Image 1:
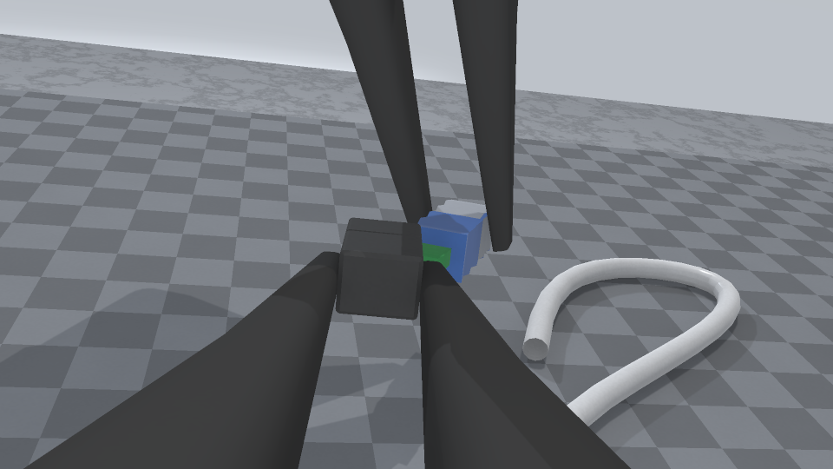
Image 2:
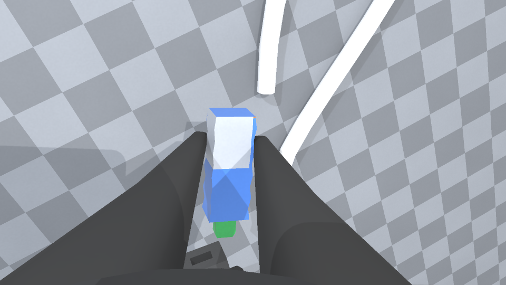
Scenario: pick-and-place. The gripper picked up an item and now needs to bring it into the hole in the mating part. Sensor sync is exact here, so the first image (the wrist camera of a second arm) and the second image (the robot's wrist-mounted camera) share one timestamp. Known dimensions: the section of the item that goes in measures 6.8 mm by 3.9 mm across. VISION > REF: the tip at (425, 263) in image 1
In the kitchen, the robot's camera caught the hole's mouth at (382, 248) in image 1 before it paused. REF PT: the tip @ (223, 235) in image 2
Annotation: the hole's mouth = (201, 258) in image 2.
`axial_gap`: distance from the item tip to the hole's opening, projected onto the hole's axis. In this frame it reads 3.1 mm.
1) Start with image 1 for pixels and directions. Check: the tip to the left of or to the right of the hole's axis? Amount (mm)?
right, 9.0 mm
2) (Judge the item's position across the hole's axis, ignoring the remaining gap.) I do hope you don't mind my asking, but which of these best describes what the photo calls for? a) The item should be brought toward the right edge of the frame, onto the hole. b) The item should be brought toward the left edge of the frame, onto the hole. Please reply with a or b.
b
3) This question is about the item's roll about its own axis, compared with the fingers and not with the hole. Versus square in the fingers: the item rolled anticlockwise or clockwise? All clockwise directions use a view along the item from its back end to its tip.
anticlockwise
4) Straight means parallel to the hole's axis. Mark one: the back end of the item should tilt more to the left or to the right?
left
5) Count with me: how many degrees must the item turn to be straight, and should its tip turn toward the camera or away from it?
2 degrees, away from the camera.
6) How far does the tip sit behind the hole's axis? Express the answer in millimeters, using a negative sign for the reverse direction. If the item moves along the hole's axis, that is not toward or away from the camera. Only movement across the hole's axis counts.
4.2
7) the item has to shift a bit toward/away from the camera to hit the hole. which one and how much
toward, 4.2 mm
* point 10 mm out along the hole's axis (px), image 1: (383, 235)
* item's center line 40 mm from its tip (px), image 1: (469, 224)
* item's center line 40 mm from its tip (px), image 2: (231, 119)
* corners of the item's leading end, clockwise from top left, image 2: (215, 233), (230, 232), (232, 236), (217, 238)
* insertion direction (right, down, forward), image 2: [0.22, 0.89, 0.40]
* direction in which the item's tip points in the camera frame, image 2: [-0.08, 0.94, 0.32]
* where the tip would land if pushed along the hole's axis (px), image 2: (225, 242)
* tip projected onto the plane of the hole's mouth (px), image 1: (425, 267)
